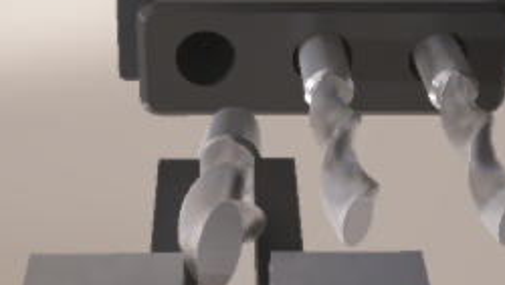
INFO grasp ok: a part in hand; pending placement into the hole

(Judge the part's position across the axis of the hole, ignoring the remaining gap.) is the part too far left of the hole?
no

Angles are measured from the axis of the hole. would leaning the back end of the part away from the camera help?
yes

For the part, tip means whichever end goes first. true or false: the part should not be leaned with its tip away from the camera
true

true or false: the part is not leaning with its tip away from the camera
false

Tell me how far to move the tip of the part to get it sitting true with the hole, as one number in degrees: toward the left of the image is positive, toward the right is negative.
2°
